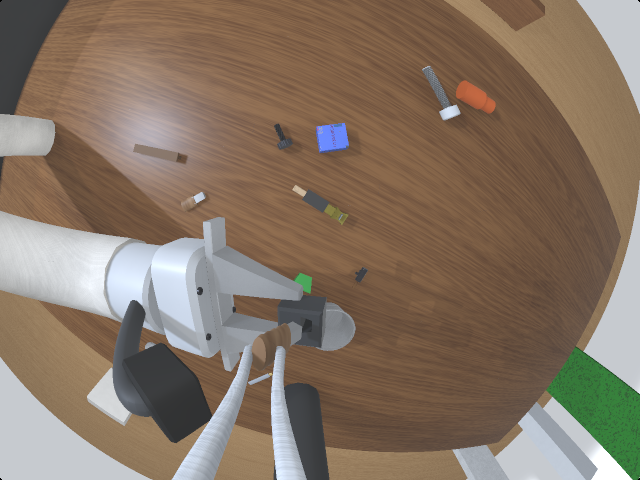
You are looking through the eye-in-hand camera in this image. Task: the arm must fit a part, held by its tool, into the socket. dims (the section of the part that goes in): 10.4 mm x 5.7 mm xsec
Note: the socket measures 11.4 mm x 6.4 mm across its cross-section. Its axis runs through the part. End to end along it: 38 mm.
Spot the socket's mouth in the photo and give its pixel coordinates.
[306, 325]
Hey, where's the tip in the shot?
[297, 331]
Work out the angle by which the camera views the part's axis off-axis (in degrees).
29°
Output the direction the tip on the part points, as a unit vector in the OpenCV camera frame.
[0.32, 0.08, 0.94]
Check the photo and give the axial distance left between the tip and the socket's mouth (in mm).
8 mm
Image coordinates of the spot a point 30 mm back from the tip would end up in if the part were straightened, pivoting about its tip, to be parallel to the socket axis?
[281, 369]
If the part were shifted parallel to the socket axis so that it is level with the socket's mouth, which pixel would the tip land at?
[300, 323]
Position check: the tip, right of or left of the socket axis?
left
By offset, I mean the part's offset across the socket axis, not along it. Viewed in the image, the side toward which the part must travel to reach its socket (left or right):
Right
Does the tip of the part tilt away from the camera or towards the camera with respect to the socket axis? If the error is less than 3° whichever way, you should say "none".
away
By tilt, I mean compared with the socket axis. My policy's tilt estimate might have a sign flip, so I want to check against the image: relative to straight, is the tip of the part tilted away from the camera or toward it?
The tip is tilted away from the camera.
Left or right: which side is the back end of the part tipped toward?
Left
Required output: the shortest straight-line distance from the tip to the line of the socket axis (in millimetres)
3 mm
